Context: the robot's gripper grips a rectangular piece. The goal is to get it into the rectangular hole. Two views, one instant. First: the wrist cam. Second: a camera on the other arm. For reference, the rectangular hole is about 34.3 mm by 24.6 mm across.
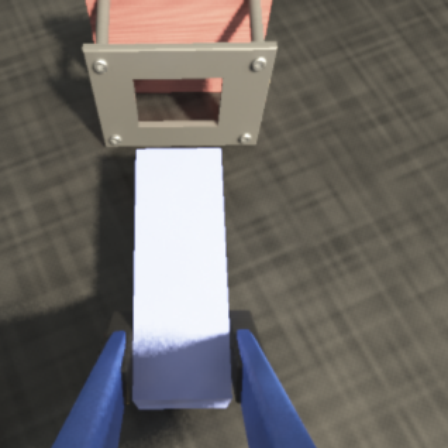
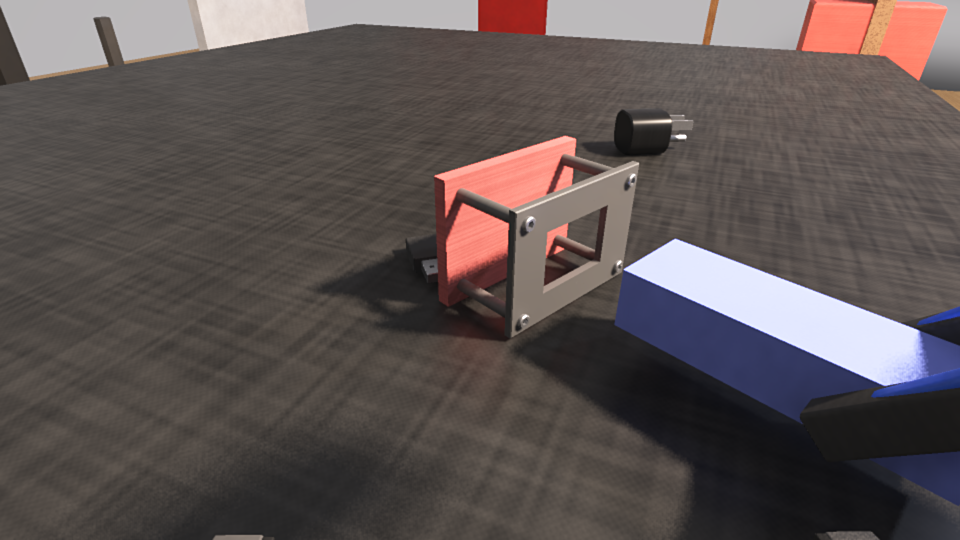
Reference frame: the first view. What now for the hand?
It's lined up and straight, so guide it straight in.
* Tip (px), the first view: [178, 167]
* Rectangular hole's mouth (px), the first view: [178, 104]
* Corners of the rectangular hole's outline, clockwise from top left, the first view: [132, 79], [223, 78], [218, 126], [138, 127]
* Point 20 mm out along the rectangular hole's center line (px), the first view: [178, 146]
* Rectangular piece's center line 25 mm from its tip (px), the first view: [179, 225]
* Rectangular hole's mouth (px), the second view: [576, 248]
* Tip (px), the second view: [645, 281]
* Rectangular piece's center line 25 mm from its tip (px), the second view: [716, 312]
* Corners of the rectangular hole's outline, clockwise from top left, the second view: [547, 232], [607, 205], [600, 262], [543, 293]
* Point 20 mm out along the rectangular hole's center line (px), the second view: [622, 268]
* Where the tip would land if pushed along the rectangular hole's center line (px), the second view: [575, 250]
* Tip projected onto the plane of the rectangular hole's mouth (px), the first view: [177, 105]
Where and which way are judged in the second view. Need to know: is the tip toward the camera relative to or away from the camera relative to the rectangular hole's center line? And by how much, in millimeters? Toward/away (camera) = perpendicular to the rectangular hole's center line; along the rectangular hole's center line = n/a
0.4 mm away
